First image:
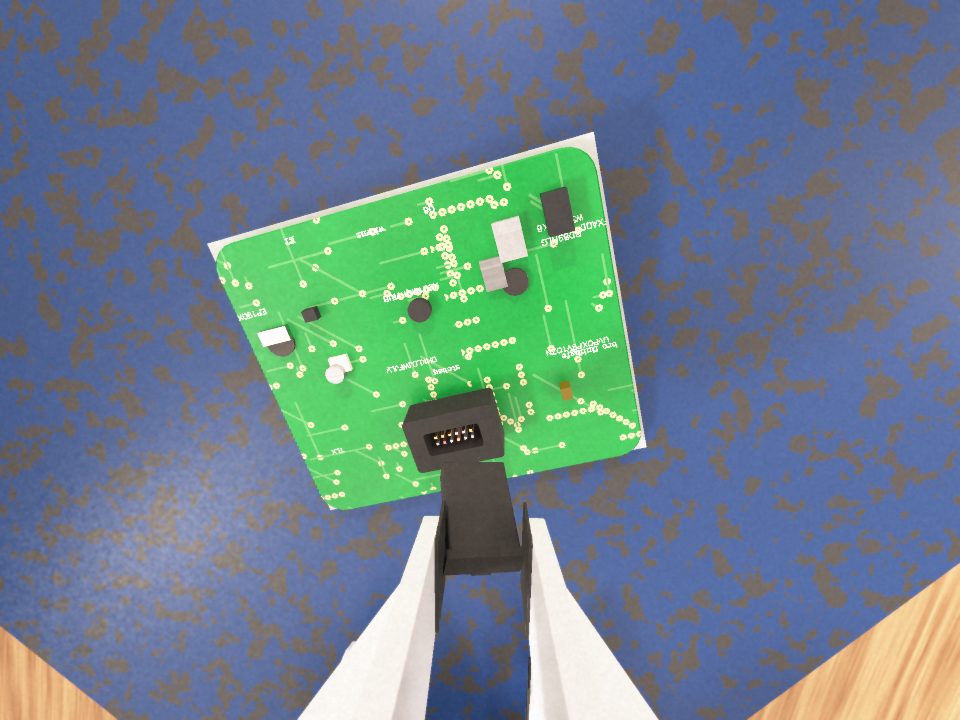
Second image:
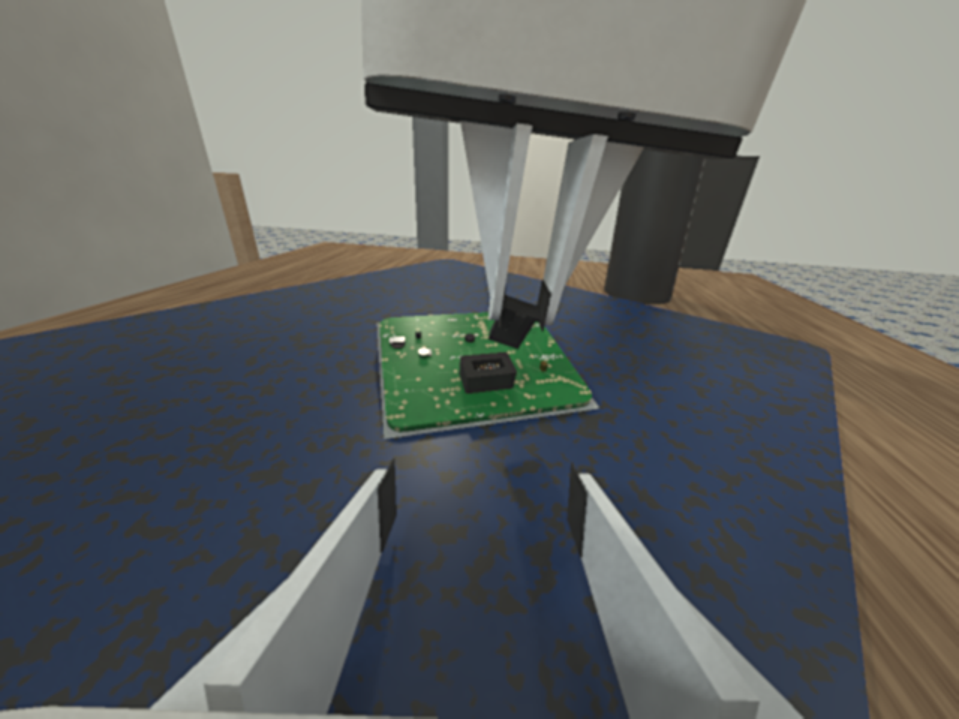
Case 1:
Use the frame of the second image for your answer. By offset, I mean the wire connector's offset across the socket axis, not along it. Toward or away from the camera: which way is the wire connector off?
Away from the camera
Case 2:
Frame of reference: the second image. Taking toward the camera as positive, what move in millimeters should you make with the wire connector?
1.5 mm
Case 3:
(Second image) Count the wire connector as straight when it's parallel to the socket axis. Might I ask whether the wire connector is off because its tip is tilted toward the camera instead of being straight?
No
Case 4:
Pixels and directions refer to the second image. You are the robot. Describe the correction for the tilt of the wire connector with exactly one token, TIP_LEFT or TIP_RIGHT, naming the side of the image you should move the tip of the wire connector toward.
TIP_RIGHT
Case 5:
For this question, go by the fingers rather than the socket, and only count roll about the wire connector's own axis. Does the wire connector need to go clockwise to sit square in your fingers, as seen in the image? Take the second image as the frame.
No
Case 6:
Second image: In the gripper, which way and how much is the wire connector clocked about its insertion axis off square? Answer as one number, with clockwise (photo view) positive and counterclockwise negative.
8.7°
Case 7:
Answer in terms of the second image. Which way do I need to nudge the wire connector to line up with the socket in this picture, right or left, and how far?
Left, 5.6 mm
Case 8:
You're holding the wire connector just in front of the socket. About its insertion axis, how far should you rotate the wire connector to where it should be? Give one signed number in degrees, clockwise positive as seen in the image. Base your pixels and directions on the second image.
-23.1°
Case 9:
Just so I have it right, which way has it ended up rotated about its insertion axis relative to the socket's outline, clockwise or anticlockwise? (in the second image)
Clockwise
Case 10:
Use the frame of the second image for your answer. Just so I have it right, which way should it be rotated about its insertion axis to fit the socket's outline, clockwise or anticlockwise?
Anticlockwise
